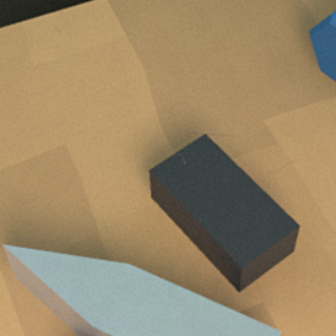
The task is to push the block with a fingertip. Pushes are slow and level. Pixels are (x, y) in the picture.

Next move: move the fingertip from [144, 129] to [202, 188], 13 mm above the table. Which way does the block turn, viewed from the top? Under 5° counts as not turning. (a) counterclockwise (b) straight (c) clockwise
b
